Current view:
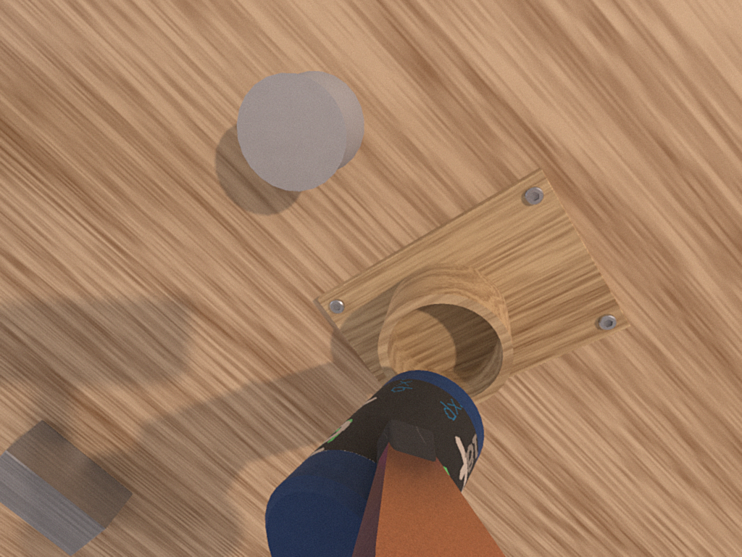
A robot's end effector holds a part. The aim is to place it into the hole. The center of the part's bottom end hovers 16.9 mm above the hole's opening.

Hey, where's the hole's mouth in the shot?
(443, 354)

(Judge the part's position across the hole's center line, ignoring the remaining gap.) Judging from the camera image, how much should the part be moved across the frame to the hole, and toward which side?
2 mm toward the right

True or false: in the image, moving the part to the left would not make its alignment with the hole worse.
False

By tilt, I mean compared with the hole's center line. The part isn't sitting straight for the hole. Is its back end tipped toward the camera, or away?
Toward

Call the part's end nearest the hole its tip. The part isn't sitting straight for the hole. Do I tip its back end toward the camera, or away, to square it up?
Away

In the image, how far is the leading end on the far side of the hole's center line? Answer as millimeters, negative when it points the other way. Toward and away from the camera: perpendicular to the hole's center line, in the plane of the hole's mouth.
11

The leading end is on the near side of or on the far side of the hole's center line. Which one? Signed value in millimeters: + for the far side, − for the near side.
11

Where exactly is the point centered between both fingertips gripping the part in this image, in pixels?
(369, 499)

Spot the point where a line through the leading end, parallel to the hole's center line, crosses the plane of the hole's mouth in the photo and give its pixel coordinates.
(434, 384)

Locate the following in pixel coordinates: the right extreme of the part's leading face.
(478, 435)
